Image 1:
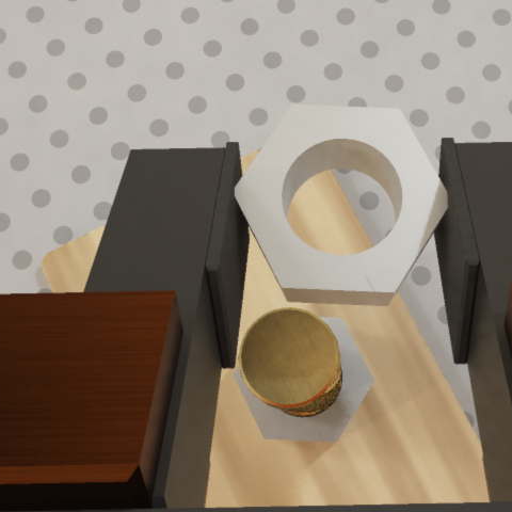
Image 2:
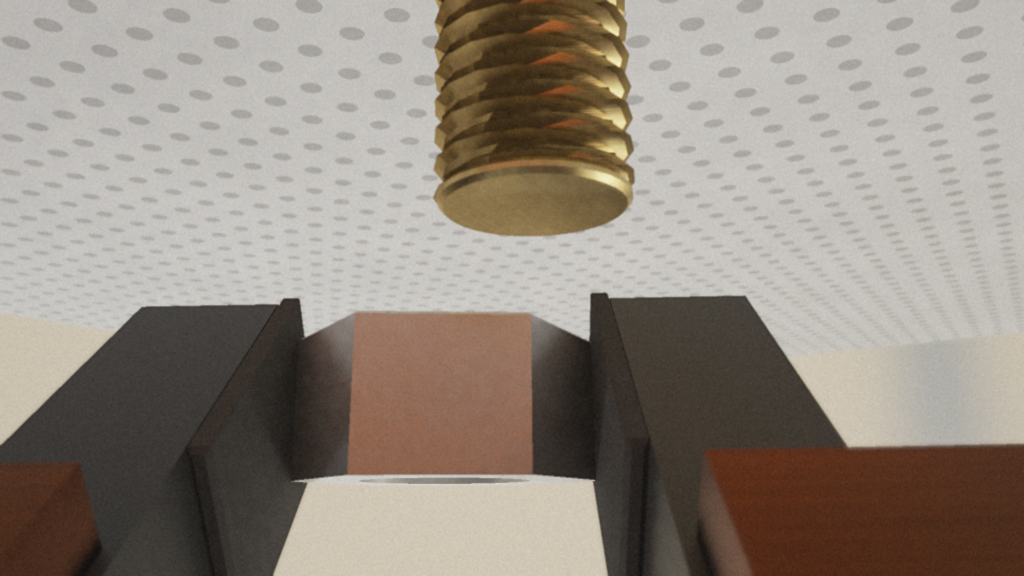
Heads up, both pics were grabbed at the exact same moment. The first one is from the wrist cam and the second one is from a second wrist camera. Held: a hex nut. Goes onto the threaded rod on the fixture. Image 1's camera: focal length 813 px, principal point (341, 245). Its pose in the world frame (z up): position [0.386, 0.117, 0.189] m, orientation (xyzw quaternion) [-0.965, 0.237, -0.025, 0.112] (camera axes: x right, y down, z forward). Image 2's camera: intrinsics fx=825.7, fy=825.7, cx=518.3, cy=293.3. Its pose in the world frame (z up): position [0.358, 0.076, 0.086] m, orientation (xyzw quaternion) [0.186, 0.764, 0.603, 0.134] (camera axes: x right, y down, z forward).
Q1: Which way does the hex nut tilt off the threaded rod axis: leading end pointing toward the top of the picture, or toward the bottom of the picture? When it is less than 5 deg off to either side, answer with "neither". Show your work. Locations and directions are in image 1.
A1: Leading end at (341, 220)
10 mm back along its center line: (341, 202)
If it were straight, that would be at (340, 201)
The difference has a component of 1.3 px toward the bottom of the picture
At about 6.92 px/mm, that's 1.3 / 6.92 = 0.2 mm
Its tail end leans asin(0.2 / 10) = 1° that way, so its leading end points toward the top of the picture
Answer: neither

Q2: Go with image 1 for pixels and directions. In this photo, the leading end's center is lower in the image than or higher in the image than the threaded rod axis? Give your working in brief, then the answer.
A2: Leading end at (341, 220), threaded rod at (288, 356)
Gap along the axis ≈ 6.7 mm
Pushed straight on, it lands at (341, 231)
Its miss has a component of 125.2 px toward the top of the picture
Scale that way ≈ 6.32 px/mm
Offset = 125.2 / 6.32 = 19.8 mm
Answer: higher

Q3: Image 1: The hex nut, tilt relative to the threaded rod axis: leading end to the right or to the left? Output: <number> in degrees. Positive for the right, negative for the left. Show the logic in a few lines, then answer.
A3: Leading end at (341, 220)
10 mm back along its center line: (341, 202)
If it were straight, that would be at (340, 201)
The difference has a component of 1.0 px to the right
At about 7.2 px/mm, that's 1.0 / 7.2 = 0.1 mm
Its tail end leans asin(0.1 / 10) = 1° that way, so its leading end points to the left
Answer: -1

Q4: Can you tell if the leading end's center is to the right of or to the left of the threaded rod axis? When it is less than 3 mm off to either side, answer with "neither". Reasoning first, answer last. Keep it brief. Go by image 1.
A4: Leading end at (341, 220), threaded rod at (288, 356)
Gap along the axis ≈ 6.7 mm
Pushed straight on, it lands at (341, 231)
Its miss has a component of 52.2 px to the right
Scale that way ≈ 6.4 px/mm
Offset = 52.2 / 6.4 = 8.2 mm
Answer: right
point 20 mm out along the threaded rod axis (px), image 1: (277, 341)
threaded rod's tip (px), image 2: (535, 208)
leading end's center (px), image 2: (447, 340)
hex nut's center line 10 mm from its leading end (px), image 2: (445, 442)
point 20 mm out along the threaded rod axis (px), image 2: (541, 469)
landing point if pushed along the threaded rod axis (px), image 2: (447, 275)

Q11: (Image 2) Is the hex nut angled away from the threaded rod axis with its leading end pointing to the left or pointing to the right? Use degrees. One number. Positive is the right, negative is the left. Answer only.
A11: 1

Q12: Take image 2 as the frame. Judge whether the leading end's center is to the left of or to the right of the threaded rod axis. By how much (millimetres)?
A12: left, 7.8 mm

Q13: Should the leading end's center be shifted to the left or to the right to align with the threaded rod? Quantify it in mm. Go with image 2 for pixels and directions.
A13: right, 7.8 mm
